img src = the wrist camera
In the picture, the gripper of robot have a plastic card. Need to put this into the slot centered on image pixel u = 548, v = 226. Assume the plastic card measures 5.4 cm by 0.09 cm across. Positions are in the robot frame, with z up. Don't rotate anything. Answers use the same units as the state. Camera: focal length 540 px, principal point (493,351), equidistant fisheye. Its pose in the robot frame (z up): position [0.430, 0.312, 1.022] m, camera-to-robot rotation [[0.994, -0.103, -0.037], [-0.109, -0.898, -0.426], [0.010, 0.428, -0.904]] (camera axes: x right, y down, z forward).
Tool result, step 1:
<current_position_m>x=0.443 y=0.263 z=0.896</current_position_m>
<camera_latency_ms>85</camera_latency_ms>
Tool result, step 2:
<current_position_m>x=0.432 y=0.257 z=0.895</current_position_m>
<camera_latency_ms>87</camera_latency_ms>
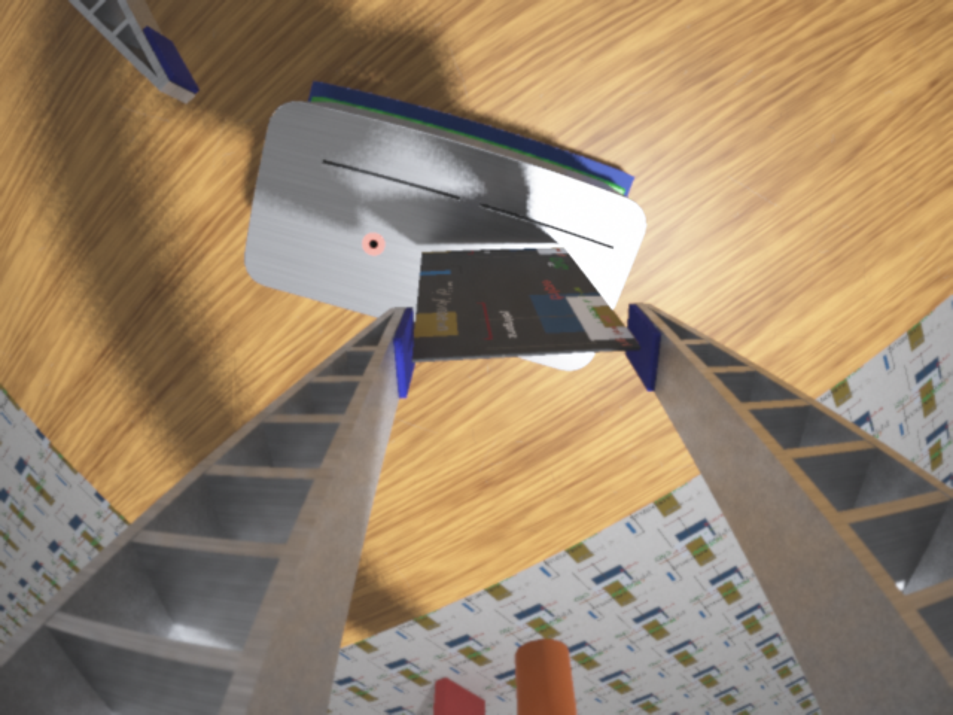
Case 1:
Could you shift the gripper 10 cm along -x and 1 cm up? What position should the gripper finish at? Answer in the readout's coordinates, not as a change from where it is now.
x=0.332 y=0.257 z=0.905

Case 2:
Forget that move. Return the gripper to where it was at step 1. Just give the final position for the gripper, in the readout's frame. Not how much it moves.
x=0.443 y=0.263 z=0.896

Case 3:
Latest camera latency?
87 ms
